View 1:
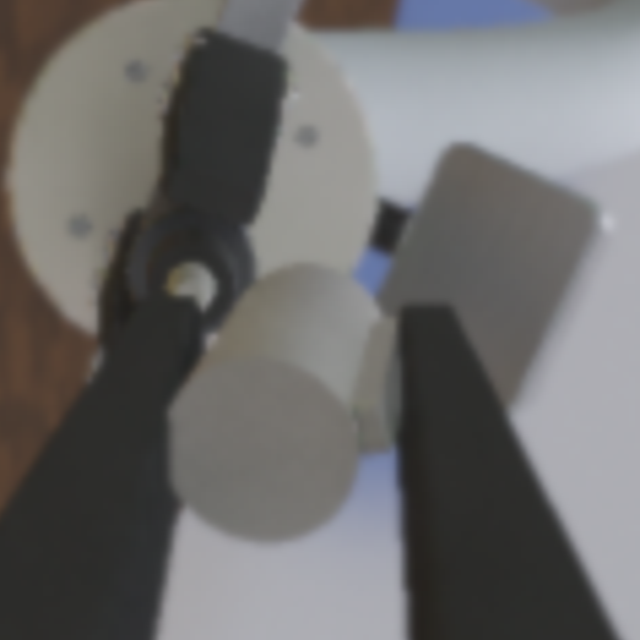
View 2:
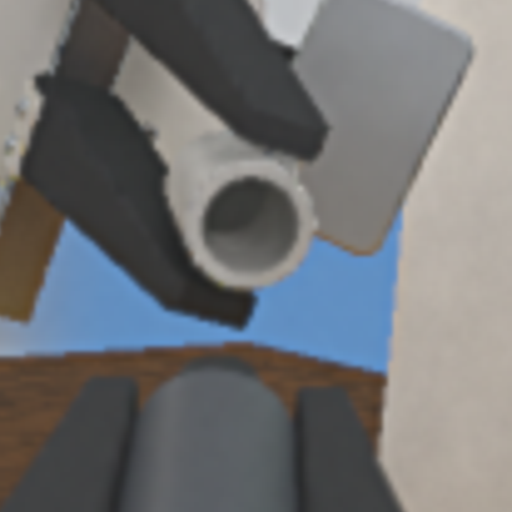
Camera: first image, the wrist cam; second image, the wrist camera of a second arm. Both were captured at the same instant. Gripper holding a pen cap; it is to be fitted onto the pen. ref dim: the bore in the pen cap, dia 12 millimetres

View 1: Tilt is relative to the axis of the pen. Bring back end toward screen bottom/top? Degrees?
Toward screen top, 4.5°
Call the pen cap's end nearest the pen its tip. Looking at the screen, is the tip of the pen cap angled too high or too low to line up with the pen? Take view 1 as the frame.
Too high
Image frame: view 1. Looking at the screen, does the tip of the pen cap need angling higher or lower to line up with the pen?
Lower
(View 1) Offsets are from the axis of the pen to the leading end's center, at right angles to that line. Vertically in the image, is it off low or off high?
Low
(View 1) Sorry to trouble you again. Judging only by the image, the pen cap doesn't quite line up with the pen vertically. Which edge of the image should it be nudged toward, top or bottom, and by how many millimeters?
Top, 1.8 mm
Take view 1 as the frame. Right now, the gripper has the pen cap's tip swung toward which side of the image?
Right
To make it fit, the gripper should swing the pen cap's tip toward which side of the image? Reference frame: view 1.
Left
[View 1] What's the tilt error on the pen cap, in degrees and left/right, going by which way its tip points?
11.2° right
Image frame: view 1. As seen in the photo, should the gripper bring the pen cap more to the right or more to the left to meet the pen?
It should bring it more to the left.
